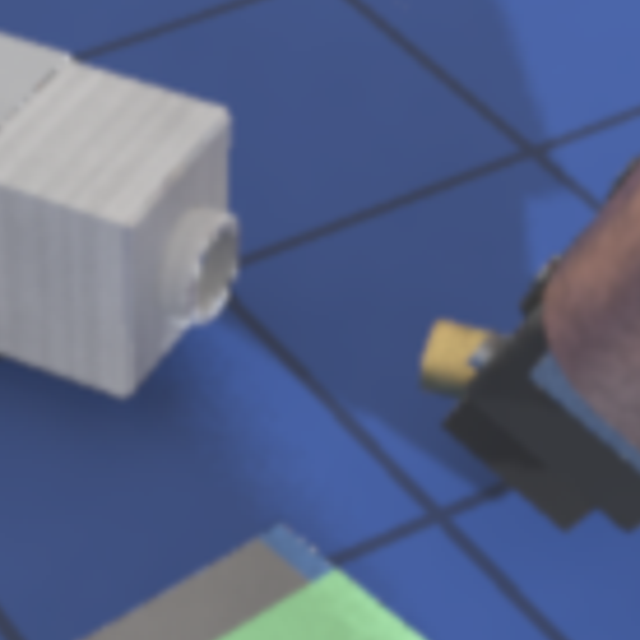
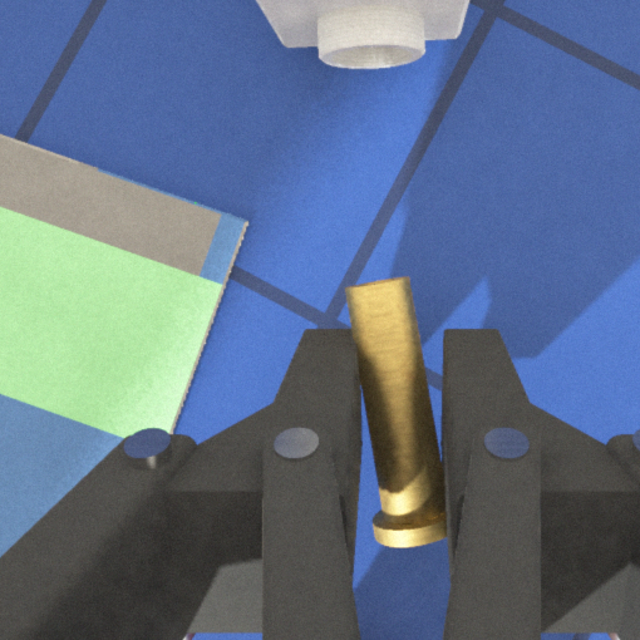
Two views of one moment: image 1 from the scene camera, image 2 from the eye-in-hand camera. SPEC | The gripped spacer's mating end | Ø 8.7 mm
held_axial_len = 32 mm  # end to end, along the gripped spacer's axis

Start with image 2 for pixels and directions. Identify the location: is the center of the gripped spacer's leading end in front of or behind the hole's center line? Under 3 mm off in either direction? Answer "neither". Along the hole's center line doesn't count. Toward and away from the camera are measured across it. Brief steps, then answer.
Image 2: leading end at (376, 282), hole at (372, 57)
Image 1: leading end at (431, 355), hole at (216, 272)
Let g be the gap along the axis, d the offset away from image 2's camera, and s the offset to the right in image 2
s ≈ -0.9 mm
In image 2 it looks 29.3 mm out along the axis: 0.97 g + 0.23 d = 29.3
In image 1 it looks 1.3 mm across the axis (down is positive): 0.77 d - 0.64 s = 1.3
Solving: g = 30.0 mm, d = 0.9 mm
Final answer: neither

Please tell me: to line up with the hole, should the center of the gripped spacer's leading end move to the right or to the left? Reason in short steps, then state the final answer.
Leading end at (376, 282), hole at (372, 57)
Gap along the axis ≈ 29.9 mm
Pushed straight in, it lands at (365, 59)
Its miss has a component of 7.1 px to the left
Scale that way ≈ 7.47 px/mm
Offset = 7.1 / 7.47 = 1.0 mm
Final answer: right
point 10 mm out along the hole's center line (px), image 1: (288, 295)
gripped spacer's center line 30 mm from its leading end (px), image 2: (416, 511)
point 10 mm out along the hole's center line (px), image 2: (376, 131)
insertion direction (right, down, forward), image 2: [-0.05, -1.00, 0.07]
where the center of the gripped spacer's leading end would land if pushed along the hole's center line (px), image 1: (212, 282)

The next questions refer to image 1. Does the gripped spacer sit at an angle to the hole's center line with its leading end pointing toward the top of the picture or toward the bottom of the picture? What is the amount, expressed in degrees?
down, 4 deg

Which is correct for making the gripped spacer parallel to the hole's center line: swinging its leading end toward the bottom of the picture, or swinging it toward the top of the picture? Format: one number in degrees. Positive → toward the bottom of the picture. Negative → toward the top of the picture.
-4
